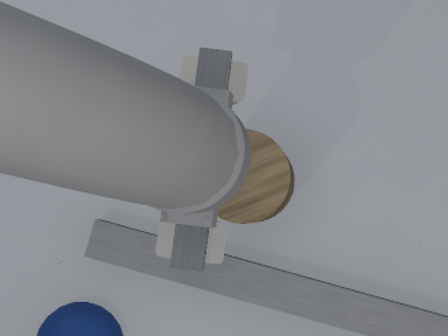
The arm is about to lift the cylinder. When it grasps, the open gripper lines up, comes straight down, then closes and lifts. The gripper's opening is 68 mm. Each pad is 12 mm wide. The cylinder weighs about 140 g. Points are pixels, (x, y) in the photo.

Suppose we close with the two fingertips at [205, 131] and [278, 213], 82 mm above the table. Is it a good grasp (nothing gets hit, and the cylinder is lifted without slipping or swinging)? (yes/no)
yes
